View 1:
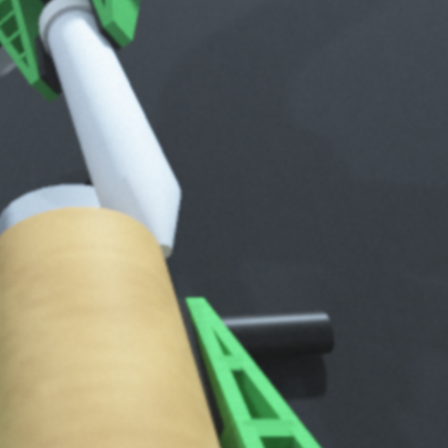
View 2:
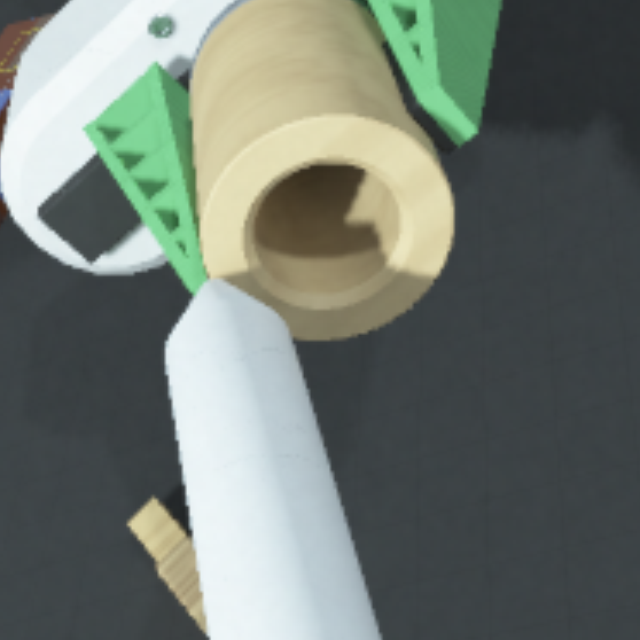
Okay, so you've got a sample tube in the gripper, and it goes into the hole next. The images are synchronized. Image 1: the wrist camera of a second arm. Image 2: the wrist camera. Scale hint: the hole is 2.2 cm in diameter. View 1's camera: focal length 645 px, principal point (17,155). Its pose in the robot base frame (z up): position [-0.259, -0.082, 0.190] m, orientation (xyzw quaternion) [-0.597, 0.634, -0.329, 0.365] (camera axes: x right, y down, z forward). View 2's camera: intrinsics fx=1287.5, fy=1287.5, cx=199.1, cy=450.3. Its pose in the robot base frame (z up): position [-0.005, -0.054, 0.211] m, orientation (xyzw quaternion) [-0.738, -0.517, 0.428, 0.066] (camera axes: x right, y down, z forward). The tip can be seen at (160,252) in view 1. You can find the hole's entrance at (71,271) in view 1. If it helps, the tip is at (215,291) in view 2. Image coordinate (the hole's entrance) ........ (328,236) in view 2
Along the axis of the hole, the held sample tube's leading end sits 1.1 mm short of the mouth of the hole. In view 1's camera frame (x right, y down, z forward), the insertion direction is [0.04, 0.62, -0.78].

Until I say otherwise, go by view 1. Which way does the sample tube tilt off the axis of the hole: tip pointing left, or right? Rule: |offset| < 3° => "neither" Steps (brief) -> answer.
Tip at (160,252)
50 mm back along its center line: (108,121)
If it were straight, that would be at (119,112)
The difference has a component of 12.6 px left
At about 3.8 px/mm, that's 12.6 / 3.8 = 3.3 mm
Its rear end leans asin(3.3 / 50) = 4° that way, so its tip points right
Answer: right
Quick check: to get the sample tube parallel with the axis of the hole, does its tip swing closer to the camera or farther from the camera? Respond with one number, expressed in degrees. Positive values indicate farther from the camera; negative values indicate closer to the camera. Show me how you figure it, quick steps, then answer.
Tip at (160,252)
50 mm back along its center line: (108,121)
If it were straight, that would be at (119,112)
The difference has a component of 5.8 px farther from the camera
At about 3.02 px/mm, that's 5.8 / 3.02 = 1.9 mm
Its rear end leans asin(1.9 / 50) = 2° that way, so its tip points closer to the camera
Answer: 2
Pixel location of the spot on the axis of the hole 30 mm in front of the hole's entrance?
(58,176)
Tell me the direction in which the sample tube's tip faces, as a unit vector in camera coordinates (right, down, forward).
[0.10, 0.58, -0.81]
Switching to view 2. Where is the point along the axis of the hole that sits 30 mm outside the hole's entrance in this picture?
(354,351)
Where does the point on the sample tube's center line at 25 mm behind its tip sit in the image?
(237,390)
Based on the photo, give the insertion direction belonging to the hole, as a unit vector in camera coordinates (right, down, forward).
[-0.03, -0.62, 0.78]
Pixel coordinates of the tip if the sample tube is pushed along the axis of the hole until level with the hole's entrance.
(214,287)
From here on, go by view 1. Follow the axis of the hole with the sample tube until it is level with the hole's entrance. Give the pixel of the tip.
(161,256)
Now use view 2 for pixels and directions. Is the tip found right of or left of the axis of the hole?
left
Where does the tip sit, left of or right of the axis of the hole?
left
